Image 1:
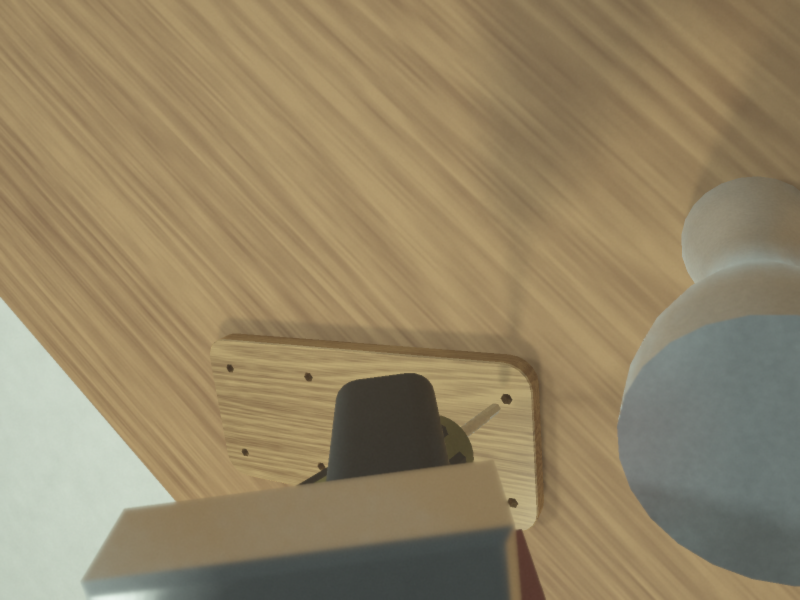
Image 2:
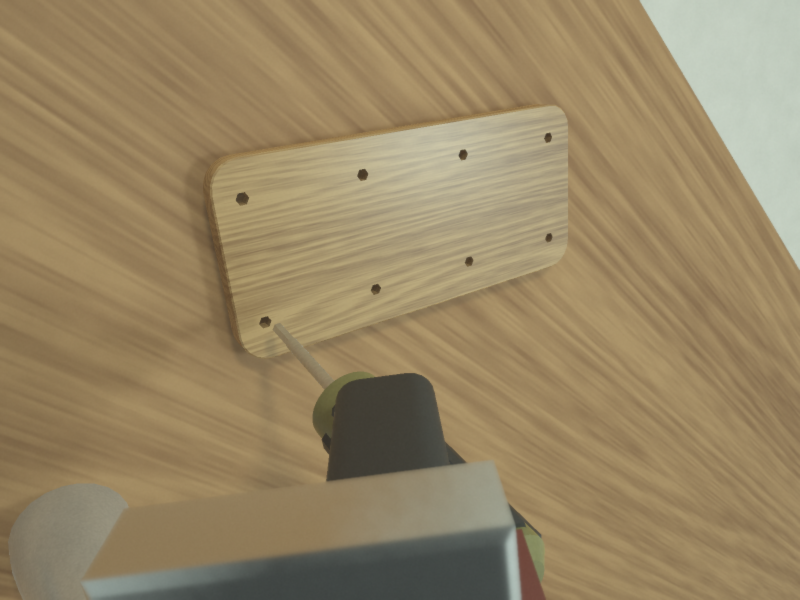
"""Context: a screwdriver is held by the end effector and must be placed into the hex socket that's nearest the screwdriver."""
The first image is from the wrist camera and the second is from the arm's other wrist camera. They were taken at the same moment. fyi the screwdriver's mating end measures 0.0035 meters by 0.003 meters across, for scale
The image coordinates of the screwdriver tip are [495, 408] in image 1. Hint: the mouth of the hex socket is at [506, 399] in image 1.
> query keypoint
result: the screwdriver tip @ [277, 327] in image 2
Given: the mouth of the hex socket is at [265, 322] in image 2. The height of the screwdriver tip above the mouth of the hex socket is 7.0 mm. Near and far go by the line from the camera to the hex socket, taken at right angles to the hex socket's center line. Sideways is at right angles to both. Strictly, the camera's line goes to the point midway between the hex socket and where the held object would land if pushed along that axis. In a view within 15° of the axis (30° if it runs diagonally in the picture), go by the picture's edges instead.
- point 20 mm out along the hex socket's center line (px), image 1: [486, 426]
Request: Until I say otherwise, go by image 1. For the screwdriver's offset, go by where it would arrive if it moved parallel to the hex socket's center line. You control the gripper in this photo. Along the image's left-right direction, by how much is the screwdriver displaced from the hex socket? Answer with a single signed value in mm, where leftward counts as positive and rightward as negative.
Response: +1.0 mm
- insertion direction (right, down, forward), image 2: [-0.52, -0.26, 0.81]
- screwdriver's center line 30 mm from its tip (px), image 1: [458, 436]
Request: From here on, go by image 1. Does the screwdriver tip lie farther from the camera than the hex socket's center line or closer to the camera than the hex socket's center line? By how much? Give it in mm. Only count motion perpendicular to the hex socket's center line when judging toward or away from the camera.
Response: farther, 0.8 mm
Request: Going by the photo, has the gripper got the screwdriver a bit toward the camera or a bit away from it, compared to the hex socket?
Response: A bit away from the camera, 0.8 mm.
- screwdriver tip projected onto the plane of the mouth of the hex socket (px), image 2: [269, 320]
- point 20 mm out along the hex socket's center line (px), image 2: [290, 343]
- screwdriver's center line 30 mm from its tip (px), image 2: [323, 378]
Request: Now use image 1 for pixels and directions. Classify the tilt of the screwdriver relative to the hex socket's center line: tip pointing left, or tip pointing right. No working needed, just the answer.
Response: right
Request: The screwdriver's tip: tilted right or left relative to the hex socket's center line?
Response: right
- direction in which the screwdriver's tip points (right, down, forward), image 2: [-0.54, -0.41, 0.73]
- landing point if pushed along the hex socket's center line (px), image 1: [502, 399]
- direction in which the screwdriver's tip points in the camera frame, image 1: [0.48, -0.11, 0.87]
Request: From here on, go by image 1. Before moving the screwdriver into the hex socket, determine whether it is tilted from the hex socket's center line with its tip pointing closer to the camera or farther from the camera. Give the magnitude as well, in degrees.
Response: farther, 7°
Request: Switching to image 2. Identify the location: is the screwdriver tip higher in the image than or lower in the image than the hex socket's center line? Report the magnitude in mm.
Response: higher, 0.3 mm
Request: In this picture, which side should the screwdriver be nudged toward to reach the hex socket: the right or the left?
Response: It should be nudged toward the left.
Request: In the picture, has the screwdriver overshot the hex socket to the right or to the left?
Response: It has overshot to the right.
